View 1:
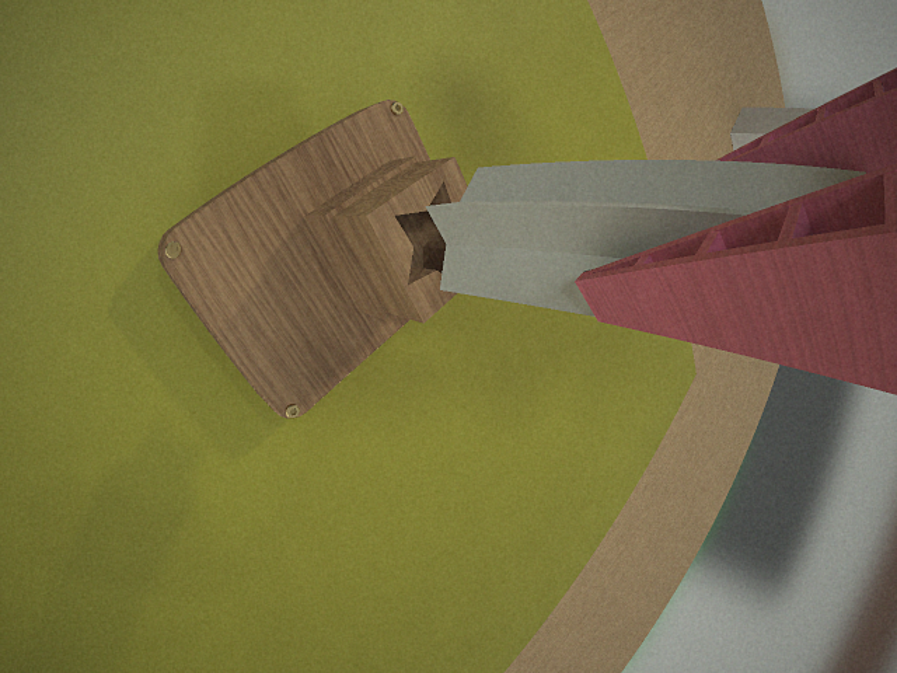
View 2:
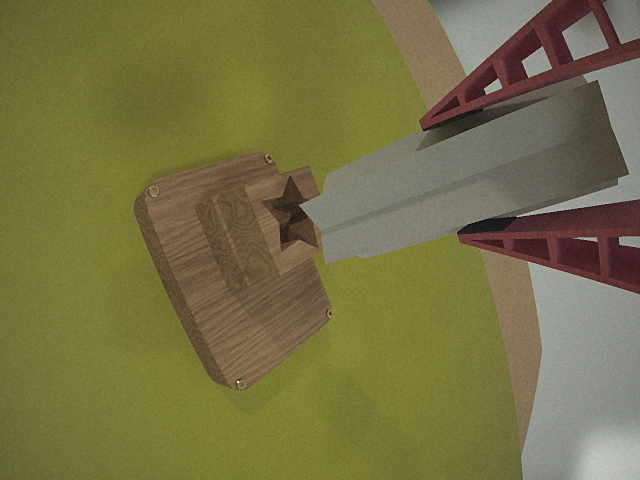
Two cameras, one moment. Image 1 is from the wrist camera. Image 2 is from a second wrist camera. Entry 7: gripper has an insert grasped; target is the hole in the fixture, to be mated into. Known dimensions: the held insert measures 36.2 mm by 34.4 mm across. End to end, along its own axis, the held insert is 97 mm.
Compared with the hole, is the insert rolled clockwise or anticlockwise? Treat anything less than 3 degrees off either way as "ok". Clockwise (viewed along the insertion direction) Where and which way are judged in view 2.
ok
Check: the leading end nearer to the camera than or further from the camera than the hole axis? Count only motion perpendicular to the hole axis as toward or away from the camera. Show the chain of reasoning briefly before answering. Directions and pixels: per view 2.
View 2: leading end at (336, 221), hole at (295, 215)
View 1: leading end at (473, 234), hole at (439, 238)
Let g be the gap along the axis, d the offset away from view 2's camera, and s the offset downward in view 2
s ≈ 7.2 mm
In view 2 it looks 13.9 mm out along the axis: 0.7 g + 0.72 d - 0.02 s = 13.9
In view 1 it looks -1.7 mm across the axis (down is positive): 0.88 d + 0.48 s = -1.7
Solving: g = 26.1 mm, d = -5.9 mm
Final answer: nearer
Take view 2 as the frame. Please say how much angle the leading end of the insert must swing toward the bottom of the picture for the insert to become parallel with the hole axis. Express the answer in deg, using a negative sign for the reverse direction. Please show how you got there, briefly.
Leading end at (336, 221)
50 mm back along its center line: (458, 176)
If it were straight, that would be at (461, 187)
The difference has a component of 11.5 px toward the top of the picture
At about 3.36 px/mm, that's 11.5 / 3.36 = 3.4 mm
Its rear end leans asin(3.4 / 50) = 4° that way, so its leading end points toward the bottom of the picture
Final answer: -4
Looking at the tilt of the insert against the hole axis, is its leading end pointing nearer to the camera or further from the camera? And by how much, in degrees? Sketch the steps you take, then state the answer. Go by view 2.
Leading end at (336, 221)
50 mm back along its center line: (458, 176)
If it were straight, that would be at (461, 187)
The difference has a component of 1.1 px further from the camera
At about 0.97 px/mm, that's 1.1 / 0.97 = 1.1 mm
Its rear end leans asin(1.1 / 50) = 1° that way, so its leading end points nearer to the camera
Final answer: 1 degree nearer
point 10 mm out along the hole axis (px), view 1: (459, 239)
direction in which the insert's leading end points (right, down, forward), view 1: [-0.69, -0.18, 0.70]
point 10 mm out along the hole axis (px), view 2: (311, 210)
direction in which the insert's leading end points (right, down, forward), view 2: [-0.70, 0.24, 0.67]
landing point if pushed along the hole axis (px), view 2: (291, 234)
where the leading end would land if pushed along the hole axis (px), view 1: (417, 232)
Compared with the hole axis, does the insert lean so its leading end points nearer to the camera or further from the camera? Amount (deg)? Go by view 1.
4 degrees nearer
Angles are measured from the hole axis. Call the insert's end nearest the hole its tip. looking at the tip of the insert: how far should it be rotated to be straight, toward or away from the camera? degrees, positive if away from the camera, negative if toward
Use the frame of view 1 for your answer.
+4°
